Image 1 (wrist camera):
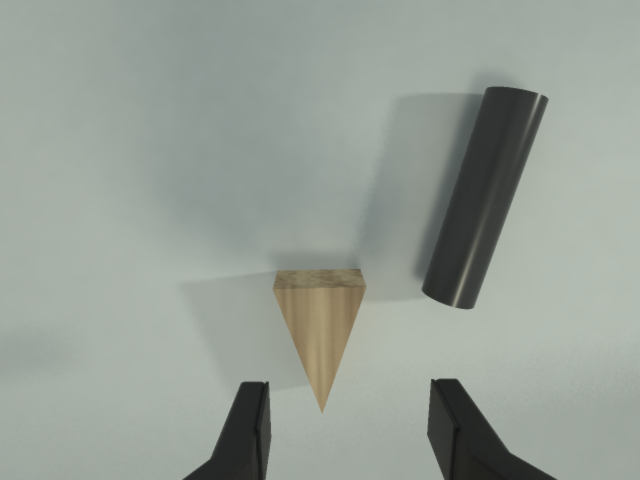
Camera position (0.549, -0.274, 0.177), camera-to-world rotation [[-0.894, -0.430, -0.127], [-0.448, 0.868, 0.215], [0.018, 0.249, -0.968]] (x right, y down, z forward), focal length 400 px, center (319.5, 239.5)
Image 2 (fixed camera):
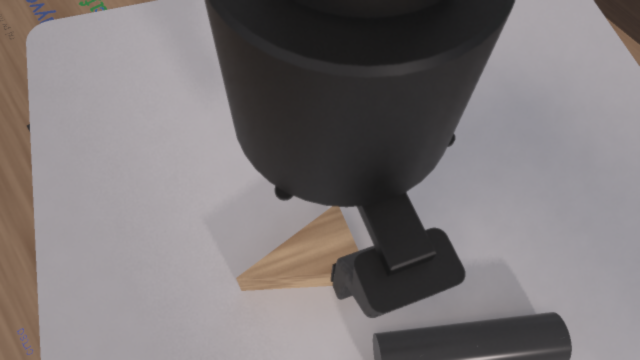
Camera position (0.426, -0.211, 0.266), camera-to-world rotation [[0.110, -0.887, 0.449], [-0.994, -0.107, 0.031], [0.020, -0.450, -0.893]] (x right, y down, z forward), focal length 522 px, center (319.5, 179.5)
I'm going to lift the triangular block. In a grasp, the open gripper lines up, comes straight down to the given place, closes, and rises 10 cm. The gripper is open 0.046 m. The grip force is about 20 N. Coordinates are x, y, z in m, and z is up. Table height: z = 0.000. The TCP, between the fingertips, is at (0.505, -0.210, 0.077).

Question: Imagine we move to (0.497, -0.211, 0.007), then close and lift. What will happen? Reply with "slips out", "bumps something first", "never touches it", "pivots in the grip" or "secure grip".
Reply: bumps something first
